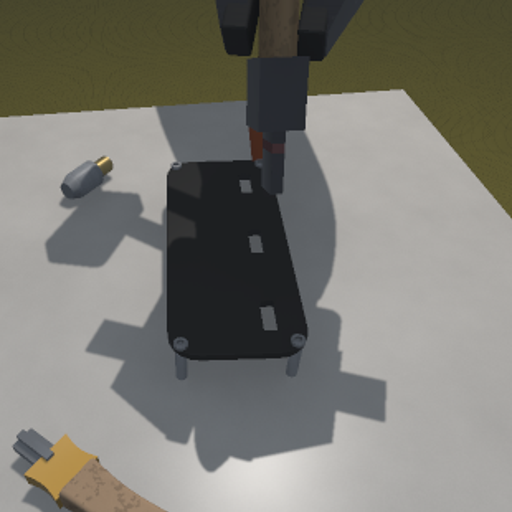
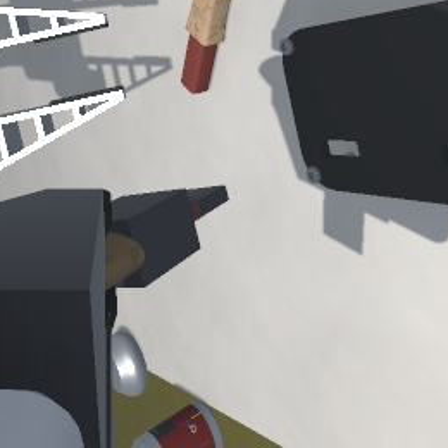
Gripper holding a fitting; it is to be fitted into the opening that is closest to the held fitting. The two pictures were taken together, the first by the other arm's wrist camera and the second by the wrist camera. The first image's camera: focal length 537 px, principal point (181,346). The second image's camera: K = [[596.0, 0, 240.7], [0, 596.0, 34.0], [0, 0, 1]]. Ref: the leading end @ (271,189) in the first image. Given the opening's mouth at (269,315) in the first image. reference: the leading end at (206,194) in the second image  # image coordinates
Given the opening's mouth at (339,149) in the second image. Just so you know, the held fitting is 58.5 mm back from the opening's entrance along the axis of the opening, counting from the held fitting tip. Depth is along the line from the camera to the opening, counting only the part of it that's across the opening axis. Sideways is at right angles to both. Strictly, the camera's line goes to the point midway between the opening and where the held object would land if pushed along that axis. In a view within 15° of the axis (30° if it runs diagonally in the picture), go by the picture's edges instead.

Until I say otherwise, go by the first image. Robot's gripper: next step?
Tilt the fitting's tail end 5 degrees right and 21 degrees to the near side, pivoting on its leading end. Twist it 3 degrees clockwise, as seen from its tail end. Shift the fitting 5.3 mm right and 3.9 mm to the near side. Then push it straight in.
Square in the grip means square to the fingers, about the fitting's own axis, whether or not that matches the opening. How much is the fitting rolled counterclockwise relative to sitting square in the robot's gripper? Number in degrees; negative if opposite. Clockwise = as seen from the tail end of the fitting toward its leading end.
21
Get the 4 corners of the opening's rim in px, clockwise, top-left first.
(259,301), (273,300), (279,330), (264,330)
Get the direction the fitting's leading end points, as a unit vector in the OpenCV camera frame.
[0.04, 0.88, 0.47]
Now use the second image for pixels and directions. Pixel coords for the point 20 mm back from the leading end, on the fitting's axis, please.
(161,220)
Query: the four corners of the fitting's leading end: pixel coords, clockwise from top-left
(184,189), (225,184), (229,199), (188,203)
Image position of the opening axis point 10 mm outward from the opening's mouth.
(319,158)
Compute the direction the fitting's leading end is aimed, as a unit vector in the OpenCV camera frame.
[0.52, -0.10, 0.85]
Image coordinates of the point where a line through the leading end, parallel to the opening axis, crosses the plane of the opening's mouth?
(347,137)
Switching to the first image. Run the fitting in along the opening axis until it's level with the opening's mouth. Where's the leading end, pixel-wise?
(257,307)
